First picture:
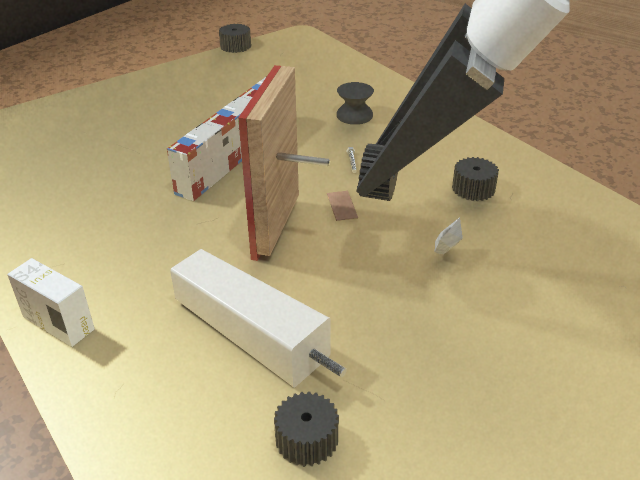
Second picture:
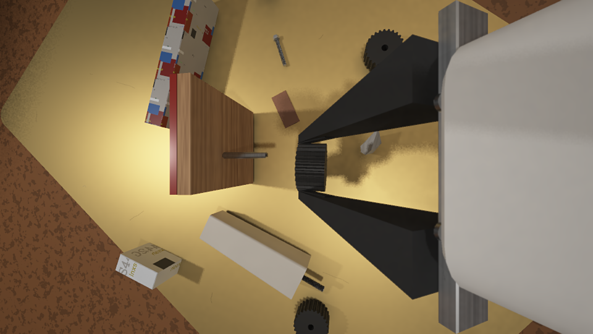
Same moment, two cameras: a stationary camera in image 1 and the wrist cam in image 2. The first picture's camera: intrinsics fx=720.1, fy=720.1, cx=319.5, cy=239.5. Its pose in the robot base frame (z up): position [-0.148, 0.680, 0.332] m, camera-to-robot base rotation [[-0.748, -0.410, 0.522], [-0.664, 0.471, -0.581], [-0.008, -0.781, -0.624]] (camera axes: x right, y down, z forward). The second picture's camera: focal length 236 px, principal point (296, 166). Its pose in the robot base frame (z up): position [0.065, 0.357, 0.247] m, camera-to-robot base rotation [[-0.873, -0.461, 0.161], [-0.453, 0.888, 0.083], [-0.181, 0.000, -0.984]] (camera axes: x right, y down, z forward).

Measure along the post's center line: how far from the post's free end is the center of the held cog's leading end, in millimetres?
25.2 mm
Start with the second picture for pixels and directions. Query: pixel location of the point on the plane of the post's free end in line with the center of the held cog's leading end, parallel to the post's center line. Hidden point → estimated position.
(265, 166)
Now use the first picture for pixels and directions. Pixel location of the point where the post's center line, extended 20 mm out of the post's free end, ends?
(359, 166)
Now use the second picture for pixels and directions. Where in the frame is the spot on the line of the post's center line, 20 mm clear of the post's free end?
(293, 154)
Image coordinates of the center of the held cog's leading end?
(298, 166)
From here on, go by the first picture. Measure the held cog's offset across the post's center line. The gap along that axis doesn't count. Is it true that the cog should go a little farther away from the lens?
Yes
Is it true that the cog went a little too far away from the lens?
No
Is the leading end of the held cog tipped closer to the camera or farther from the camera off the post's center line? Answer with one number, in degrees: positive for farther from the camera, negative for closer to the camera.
1
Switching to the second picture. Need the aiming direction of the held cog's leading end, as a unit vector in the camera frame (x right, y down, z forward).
[-0.98, -0.03, 0.18]
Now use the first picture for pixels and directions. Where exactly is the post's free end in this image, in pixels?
(329, 162)
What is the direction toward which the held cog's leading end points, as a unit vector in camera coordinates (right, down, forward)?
[-0.96, -0.17, 0.22]
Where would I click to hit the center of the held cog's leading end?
(364, 169)
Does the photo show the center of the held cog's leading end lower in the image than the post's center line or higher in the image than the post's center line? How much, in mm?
lower, 1.7 mm
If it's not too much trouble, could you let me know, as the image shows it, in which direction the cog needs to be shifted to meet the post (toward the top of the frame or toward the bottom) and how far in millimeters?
Toward the top of the frame, 1.7 mm
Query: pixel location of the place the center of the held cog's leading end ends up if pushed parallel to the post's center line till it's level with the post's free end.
(326, 164)
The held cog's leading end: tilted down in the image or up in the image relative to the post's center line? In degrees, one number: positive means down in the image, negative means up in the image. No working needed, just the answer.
-1
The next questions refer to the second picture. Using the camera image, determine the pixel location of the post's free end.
(267, 155)
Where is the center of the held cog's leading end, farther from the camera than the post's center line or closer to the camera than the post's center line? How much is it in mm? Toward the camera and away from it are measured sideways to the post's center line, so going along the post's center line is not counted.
closer, 4.1 mm
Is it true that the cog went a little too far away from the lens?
No
